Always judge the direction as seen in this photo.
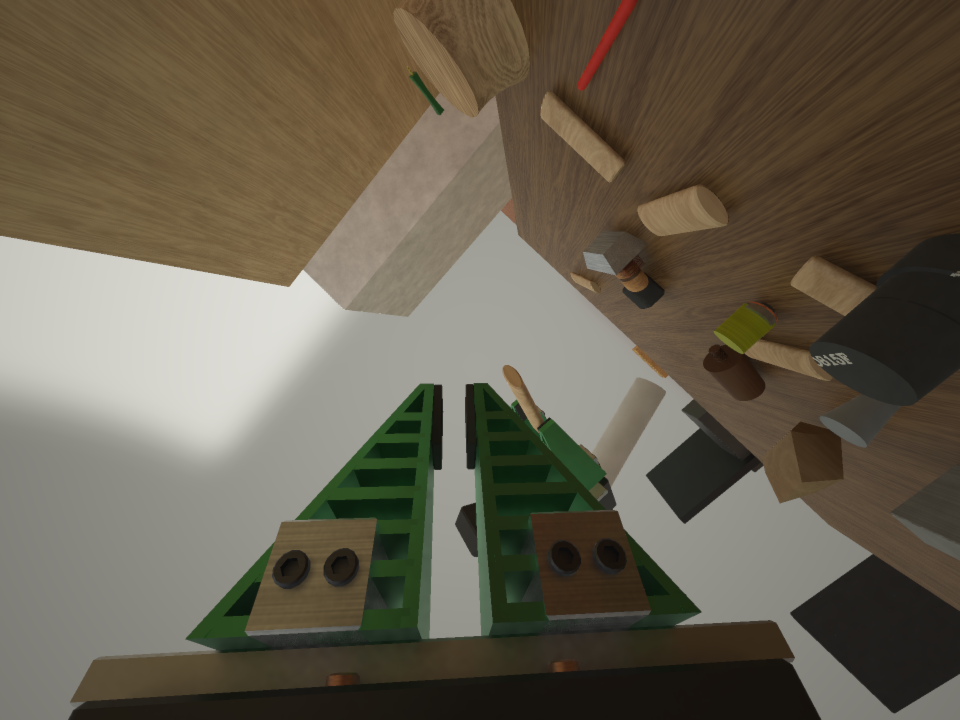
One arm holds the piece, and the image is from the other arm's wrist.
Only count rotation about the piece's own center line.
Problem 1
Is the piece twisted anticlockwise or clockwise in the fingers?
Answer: Clockwise
